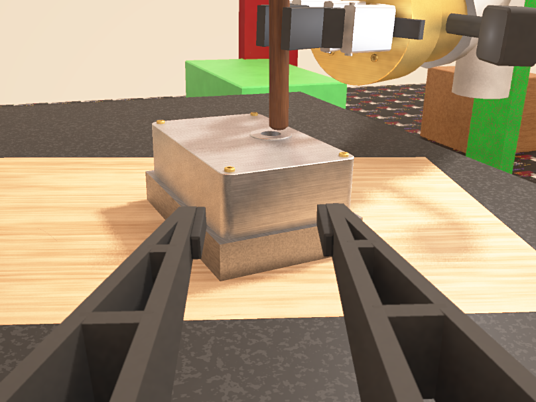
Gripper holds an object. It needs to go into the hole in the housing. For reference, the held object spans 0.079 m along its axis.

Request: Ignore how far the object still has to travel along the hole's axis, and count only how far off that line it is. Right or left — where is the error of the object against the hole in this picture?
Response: Right

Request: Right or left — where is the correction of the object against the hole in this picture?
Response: Left

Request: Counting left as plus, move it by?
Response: 4.6 mm
